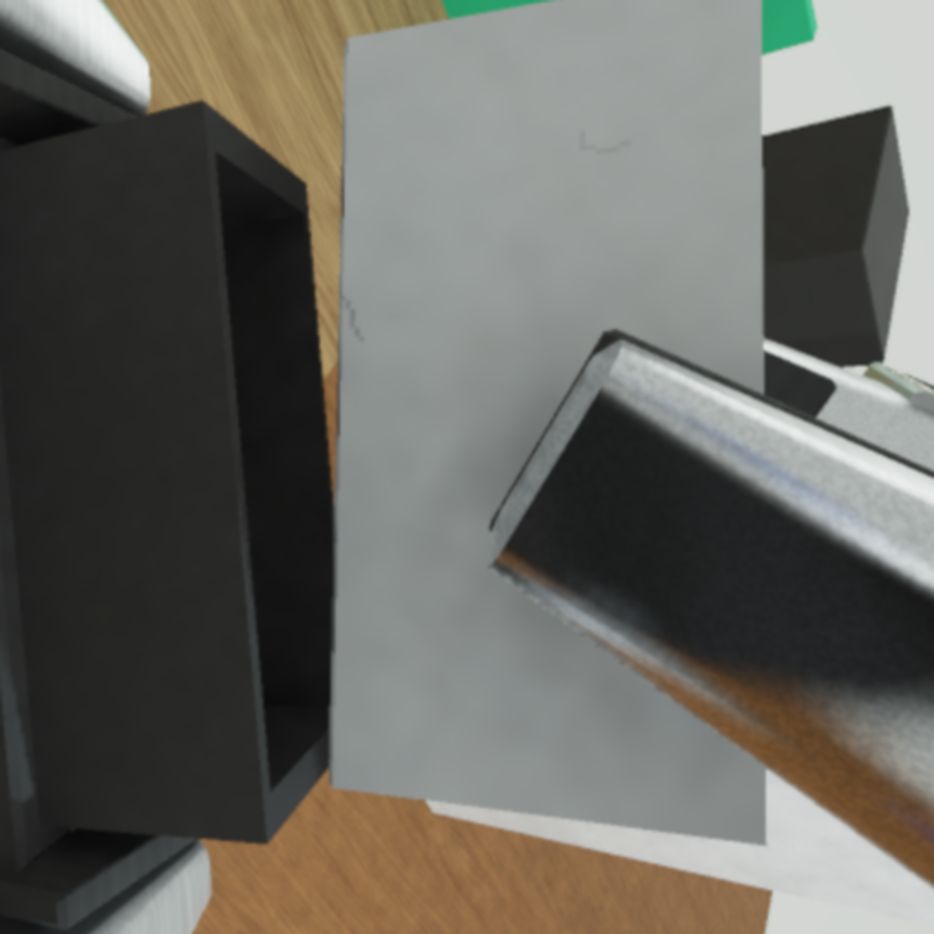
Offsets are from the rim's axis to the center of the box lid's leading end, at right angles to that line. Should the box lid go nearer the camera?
Yes
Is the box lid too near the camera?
No
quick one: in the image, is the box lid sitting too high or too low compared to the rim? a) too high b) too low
a
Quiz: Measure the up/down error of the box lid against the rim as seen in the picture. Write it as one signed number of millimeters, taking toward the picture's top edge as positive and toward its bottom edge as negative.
+2.4 mm
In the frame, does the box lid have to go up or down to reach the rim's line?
It has to go down in the frame.
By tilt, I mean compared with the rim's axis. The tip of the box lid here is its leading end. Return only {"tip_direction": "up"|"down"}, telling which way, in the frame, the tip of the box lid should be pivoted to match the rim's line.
{"tip_direction": "down"}
